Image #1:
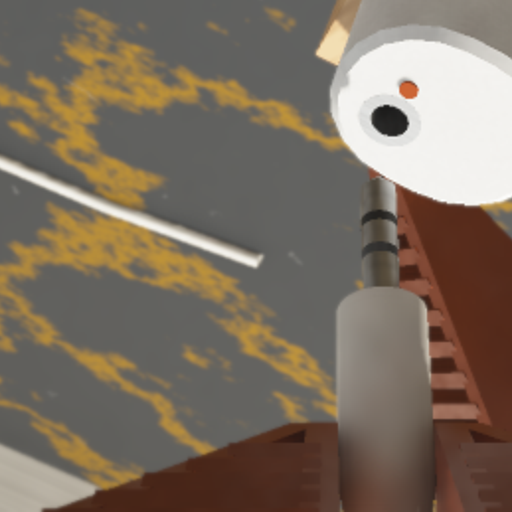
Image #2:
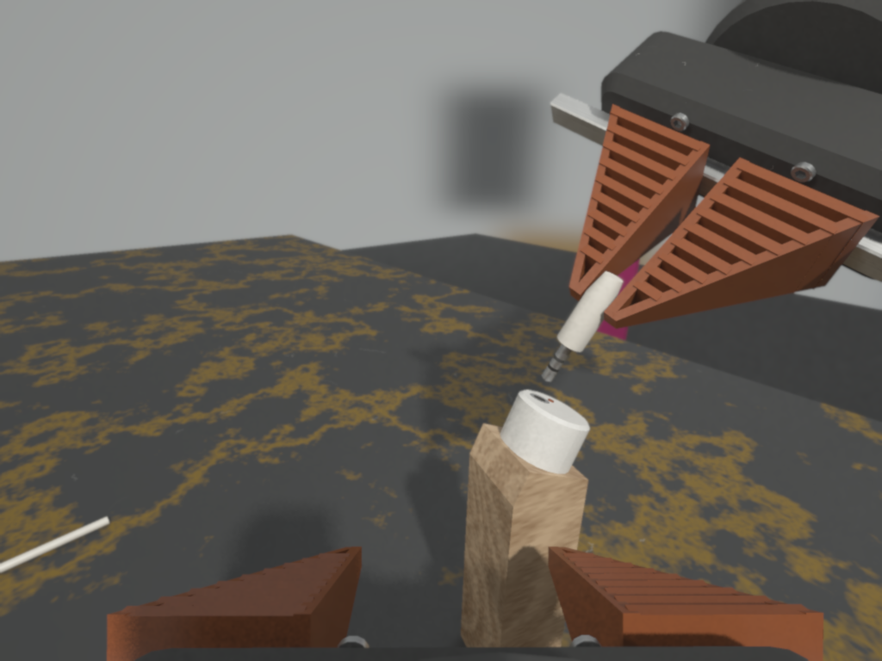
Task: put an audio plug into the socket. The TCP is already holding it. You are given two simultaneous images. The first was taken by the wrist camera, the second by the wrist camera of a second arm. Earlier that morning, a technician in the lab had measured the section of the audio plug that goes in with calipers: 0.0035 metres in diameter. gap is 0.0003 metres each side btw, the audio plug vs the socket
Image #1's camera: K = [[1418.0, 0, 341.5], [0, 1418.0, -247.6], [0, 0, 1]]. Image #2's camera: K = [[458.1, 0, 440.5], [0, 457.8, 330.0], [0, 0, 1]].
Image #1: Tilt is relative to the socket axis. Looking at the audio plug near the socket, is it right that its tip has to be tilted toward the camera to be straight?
No
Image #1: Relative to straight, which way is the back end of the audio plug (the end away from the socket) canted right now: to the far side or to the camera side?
Far side
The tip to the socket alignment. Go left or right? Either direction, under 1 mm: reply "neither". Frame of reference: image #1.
neither
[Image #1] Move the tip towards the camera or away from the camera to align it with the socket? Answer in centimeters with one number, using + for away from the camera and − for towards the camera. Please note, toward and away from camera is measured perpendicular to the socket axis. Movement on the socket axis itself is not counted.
-0.2
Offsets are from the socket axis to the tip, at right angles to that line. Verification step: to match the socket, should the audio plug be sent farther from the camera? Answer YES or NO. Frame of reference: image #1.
NO
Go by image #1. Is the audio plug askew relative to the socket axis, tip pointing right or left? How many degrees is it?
15 degrees left
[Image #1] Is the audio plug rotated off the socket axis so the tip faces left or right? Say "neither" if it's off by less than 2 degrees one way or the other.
left
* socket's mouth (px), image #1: (389, 120)
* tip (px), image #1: (378, 184)
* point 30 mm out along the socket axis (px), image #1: (323, 347)
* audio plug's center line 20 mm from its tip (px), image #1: (383, 374)
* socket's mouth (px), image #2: (539, 398)
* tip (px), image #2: (545, 379)
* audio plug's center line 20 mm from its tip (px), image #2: (580, 326)
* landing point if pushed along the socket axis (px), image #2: (536, 398)
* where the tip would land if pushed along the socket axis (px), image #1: (390, 140)
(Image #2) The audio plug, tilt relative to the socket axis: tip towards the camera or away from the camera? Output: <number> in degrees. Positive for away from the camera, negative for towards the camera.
16
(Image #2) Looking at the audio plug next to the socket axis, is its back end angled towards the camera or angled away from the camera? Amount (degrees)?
16 degrees towards
